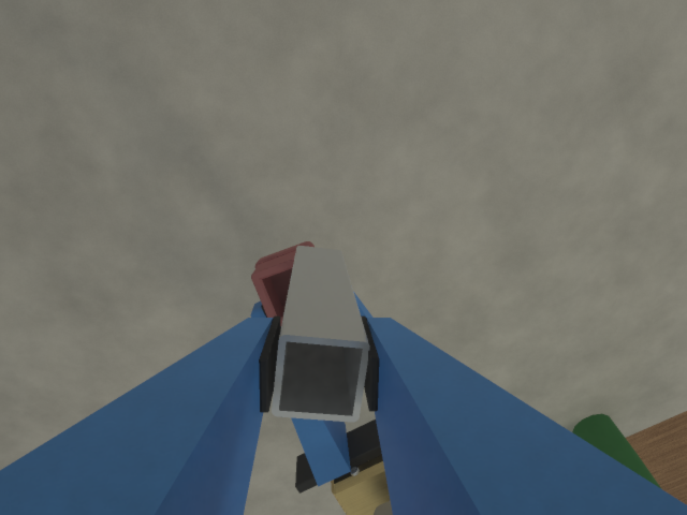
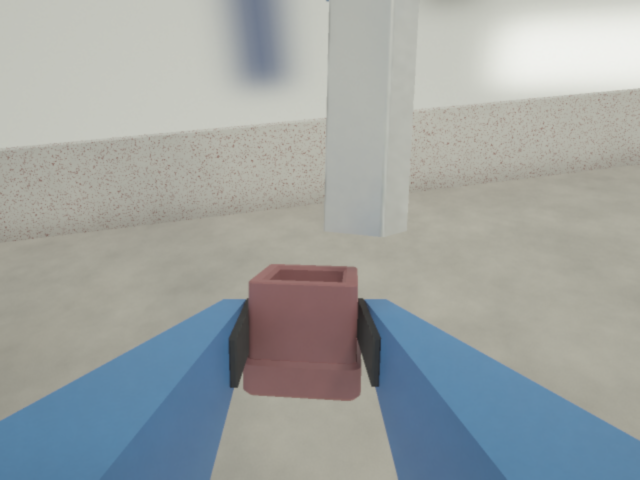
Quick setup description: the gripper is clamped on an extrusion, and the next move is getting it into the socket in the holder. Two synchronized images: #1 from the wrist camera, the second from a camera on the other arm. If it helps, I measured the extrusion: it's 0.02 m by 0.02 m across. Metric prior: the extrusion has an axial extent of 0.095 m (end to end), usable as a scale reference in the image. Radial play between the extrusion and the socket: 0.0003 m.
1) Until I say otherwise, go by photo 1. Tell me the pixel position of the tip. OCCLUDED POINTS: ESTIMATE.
x=317, y=269
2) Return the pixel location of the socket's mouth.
x=290, y=292
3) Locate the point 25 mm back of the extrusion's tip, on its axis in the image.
x=317, y=286
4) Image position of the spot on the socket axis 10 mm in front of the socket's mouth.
x=288, y=298
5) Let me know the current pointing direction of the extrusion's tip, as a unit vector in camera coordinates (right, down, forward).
[-0.07, -0.23, 0.97]
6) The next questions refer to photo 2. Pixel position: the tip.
x=366, y=230
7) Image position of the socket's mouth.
x=308, y=273
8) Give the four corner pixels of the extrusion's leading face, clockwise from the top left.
x=321, y=231, x=352, y=225, x=408, y=230, x=383, y=237
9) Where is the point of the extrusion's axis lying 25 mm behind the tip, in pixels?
x=369, y=148
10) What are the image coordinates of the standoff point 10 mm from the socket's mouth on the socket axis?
x=308, y=239
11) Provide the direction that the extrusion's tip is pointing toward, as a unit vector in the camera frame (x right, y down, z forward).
[-0.02, 0.99, 0.15]
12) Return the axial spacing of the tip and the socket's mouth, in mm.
12.4
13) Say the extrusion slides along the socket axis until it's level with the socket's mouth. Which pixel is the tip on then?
x=364, y=270
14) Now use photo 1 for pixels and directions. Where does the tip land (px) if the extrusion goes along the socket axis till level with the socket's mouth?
x=317, y=263
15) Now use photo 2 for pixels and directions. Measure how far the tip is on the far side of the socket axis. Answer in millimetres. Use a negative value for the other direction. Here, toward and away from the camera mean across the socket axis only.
7.7
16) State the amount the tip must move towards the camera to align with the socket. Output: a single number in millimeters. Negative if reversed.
7.7
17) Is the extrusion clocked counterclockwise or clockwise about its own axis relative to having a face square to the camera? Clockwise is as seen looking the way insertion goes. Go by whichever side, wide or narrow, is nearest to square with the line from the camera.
clockwise
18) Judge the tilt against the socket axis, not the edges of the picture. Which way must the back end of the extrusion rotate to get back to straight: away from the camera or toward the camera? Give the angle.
Away from the camera, 2°
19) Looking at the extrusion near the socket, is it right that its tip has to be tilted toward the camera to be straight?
Yes
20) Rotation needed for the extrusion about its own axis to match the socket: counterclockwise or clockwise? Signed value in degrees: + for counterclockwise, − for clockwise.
27
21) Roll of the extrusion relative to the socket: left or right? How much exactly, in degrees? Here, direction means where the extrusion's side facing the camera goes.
27° left
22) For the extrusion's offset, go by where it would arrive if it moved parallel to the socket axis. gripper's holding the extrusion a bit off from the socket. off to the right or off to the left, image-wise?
to the right
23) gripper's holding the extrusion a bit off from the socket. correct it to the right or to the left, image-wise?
to the left
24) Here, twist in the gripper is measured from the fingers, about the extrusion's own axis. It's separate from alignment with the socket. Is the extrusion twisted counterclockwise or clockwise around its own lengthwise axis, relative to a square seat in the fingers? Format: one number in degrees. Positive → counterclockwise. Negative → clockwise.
-6
